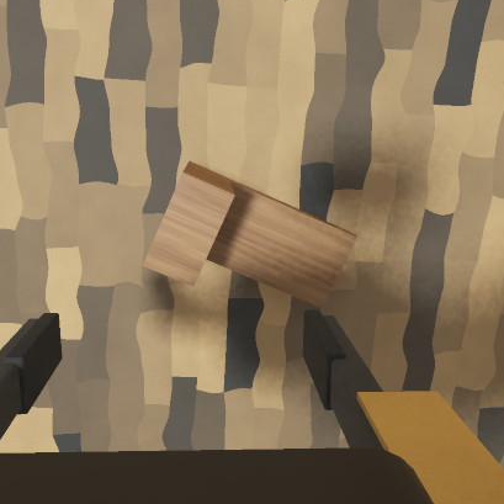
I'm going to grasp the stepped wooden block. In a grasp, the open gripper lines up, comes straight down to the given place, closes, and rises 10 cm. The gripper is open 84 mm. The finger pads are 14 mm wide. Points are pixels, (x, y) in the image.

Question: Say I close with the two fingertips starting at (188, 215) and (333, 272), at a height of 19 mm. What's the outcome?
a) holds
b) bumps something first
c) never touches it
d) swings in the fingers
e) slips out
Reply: b
